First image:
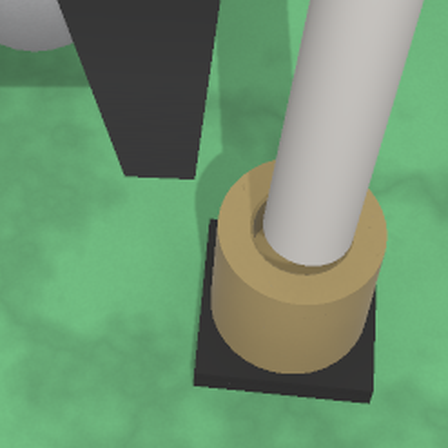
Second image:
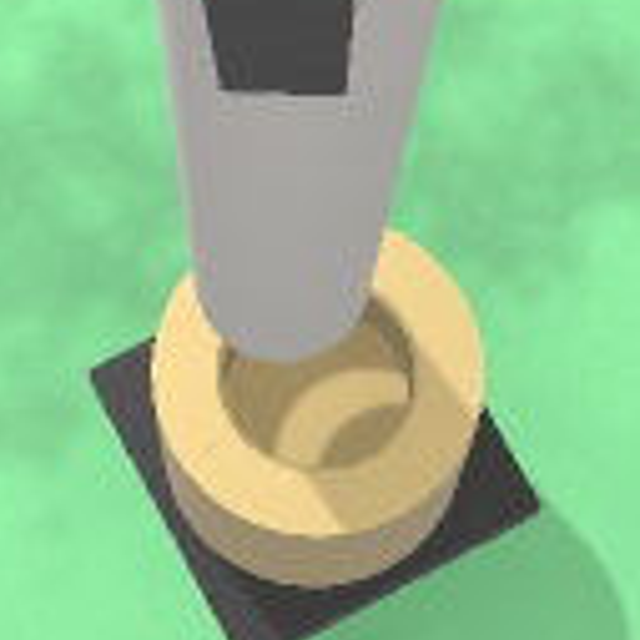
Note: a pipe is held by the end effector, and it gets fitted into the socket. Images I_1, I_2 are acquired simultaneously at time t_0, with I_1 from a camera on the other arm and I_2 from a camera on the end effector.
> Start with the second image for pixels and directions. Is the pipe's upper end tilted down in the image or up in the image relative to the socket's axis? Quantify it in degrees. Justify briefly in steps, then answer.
Tip at [282, 274]
50 mm back along its center line: [288, 161]
If it were straight, that would be at [286, 94]
The difference has a component of 65.4 px down in the image
At about 12.82 px/mm, that's 65.4 / 12.82 = 5.1 mm
Its upper end leans asin(5.1 / 50) = 6° that way, so its tip points up in the image
Final answer: Down, 6 degrees

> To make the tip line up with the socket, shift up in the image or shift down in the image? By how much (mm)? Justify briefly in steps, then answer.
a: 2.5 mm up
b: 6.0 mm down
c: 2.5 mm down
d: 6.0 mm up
Tip at [282, 274], socket at [318, 371]
Gap along the axis ≈ 12.6 mm
Pushed straight in, it lands at [281, 309]
Its miss has a component of 61.4 px up in the image
Scale that way ≈ 10.16 px/mm
Offset = 61.4 / 10.16 = 6.0 mm
Final answer: b

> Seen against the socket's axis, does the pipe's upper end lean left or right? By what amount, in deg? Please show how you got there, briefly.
Tip at [282, 274]
50 mm back along its center line: [288, 161]
If it were straight, that would be at [286, 94]
The difference has a component of 2.6 px right
At about 13.51 px/mm, that's 2.6 / 13.51 = 0.2 mm
Its upper end leans asin(0.2 / 50) = 0° that way
Final answer: 0 degrees

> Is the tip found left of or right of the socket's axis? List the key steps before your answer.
Tip at [282, 274], socket at [318, 371]
Gap along the axis ≈ 12.6 mm
Pushed straight in, it lands at [281, 309]
Its miss has a component of 37.1 px left
Scale that way ≈ 10.47 px/mm
Offset = 37.1 / 10.47 = 3.5 mm
Final answer: Left

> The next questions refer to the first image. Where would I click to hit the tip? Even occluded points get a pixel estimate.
[308, 227]

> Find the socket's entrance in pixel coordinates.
[302, 228]

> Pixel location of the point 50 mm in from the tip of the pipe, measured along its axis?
[356, 39]

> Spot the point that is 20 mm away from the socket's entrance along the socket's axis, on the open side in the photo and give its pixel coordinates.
[312, 172]

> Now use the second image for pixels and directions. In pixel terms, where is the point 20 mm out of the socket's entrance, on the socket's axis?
[322, 318]

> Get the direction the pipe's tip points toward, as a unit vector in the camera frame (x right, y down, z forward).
[-0.01, 0.18, 0.98]

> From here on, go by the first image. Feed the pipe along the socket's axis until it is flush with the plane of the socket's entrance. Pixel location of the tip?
[301, 261]

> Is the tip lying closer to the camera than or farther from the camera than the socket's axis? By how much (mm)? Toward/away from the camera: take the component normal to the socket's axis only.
Closer, 6.9 mm

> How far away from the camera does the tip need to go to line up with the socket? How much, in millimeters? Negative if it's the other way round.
6.9
